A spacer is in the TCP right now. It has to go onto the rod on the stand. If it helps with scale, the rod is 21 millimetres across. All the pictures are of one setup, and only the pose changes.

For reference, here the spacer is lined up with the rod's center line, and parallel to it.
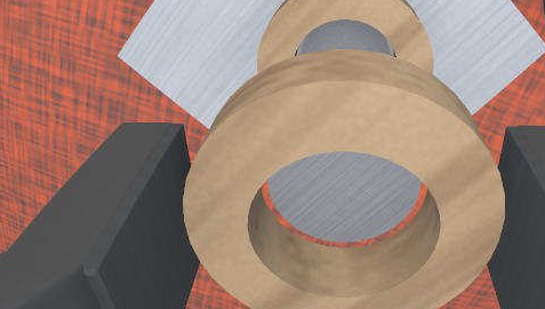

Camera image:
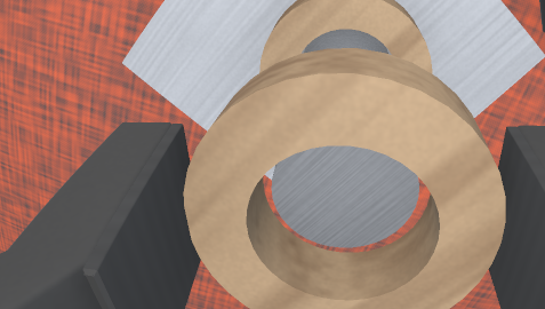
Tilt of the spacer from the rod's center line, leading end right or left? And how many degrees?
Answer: right, 3.0 degrees
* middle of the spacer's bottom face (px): (346, 187)
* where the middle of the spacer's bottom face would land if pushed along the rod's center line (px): (346, 180)
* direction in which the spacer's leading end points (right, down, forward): [0.06, -0.45, 0.89]
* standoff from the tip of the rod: 1.7 mm

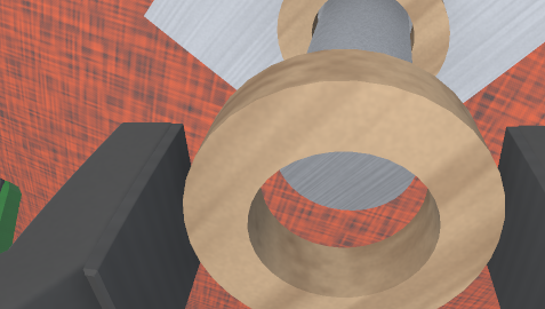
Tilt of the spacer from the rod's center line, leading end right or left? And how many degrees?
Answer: left, 4.1 degrees
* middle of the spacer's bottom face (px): (344, 185)
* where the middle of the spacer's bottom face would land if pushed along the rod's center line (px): (347, 159)
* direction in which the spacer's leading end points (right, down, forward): [0.00, -0.50, 0.86]
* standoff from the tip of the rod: 5.6 mm

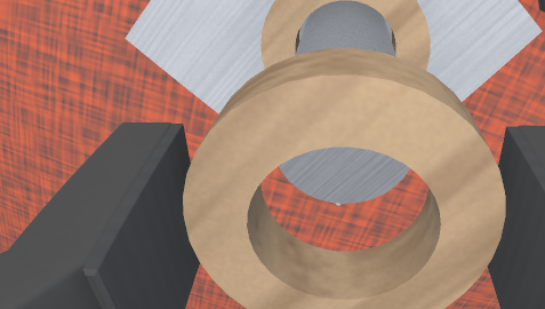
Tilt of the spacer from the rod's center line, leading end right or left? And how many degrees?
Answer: right, 0.5 degrees
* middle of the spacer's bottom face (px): (344, 187)
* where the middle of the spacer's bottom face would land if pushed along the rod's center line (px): (344, 163)
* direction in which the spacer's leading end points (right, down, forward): [0.01, -0.46, 0.89]
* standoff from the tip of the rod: 6.0 mm

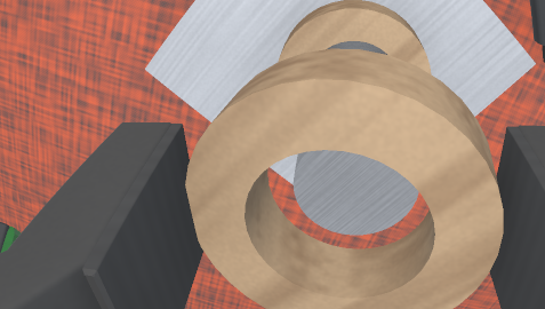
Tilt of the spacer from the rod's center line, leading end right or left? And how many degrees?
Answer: right, 8.6 degrees
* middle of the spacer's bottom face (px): (349, 186)
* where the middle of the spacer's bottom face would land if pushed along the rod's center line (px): (349, 145)
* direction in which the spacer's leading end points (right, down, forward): [0.15, -0.49, 0.86]
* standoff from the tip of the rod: 10.8 mm

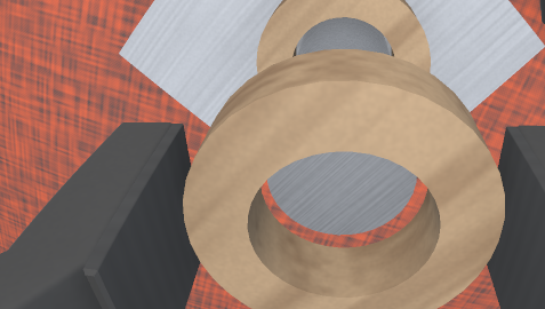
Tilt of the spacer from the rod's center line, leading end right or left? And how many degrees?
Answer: 0.0 degrees
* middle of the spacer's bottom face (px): (344, 185)
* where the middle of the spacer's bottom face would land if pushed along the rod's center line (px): (344, 178)
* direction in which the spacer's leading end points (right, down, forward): [0.00, -0.50, 0.86]
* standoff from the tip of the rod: 1.7 mm
